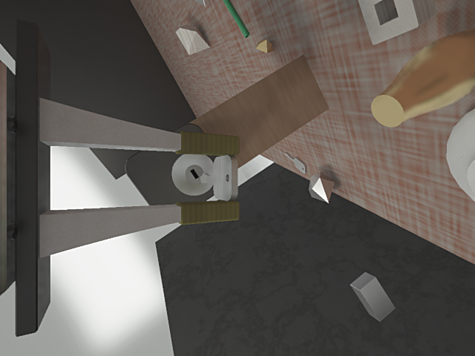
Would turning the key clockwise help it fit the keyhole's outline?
No.
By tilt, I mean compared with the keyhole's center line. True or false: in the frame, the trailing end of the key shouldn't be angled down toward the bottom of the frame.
False
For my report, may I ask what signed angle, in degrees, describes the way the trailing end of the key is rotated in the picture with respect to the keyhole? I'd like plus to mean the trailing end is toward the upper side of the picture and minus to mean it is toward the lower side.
+6°
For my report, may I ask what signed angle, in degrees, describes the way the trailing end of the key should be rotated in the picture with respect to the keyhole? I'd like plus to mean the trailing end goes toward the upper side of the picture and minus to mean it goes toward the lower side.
-6°
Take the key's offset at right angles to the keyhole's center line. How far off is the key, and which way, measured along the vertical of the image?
2.7 mm toward the bottom
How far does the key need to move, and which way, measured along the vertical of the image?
2.7 mm toward the top
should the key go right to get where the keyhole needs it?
no
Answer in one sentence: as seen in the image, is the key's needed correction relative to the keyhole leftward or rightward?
Its needed correction is leftward.
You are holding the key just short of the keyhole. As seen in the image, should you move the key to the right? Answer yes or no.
No
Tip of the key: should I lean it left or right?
Right.
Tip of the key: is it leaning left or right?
Left.
